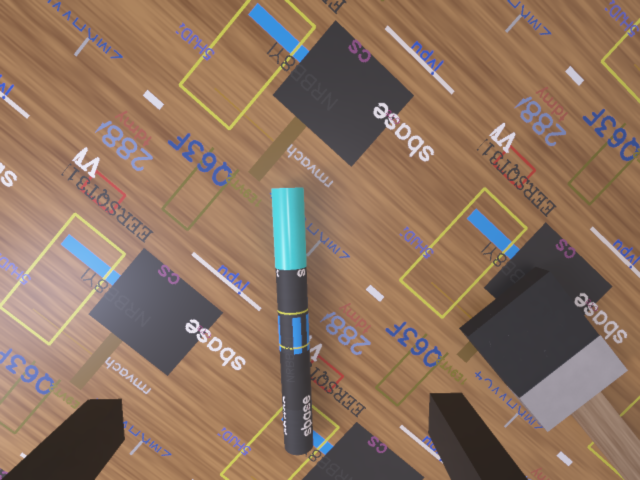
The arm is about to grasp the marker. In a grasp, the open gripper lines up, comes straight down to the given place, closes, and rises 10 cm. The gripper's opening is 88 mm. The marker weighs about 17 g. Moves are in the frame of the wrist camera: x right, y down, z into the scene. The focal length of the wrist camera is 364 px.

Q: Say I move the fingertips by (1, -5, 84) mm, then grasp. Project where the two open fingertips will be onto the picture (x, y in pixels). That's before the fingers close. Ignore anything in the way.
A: (213, 329) and (382, 327)

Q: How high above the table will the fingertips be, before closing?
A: 10 mm

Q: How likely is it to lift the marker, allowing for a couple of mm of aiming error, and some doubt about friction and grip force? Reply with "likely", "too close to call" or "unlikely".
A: too close to call

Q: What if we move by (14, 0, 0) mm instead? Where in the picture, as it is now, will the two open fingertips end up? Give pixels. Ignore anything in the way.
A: (173, 416) and (474, 410)

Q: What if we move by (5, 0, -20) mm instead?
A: (99, 459) and (472, 450)
